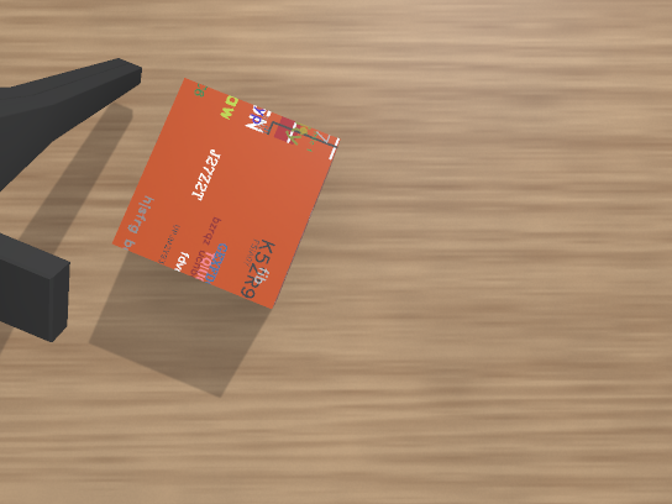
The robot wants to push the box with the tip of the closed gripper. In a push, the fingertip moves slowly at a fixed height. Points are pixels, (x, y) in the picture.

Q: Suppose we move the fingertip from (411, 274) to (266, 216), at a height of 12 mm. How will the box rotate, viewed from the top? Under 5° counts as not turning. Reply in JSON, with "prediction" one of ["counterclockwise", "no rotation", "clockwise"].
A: {"prediction": "no rotation"}
